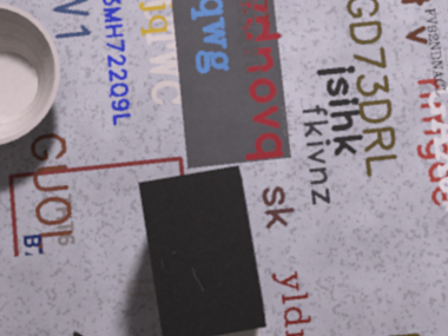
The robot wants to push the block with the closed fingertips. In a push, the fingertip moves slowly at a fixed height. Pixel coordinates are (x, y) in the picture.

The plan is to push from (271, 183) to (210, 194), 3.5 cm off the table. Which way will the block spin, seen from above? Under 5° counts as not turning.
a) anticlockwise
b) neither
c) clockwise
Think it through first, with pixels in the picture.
In the picture, it goes mostly left.
The center of mass is at (207, 250).
The push's line passes above the center of mass.
Pushing left, above the center of mass, turns it counterclockwise.
Answer: a
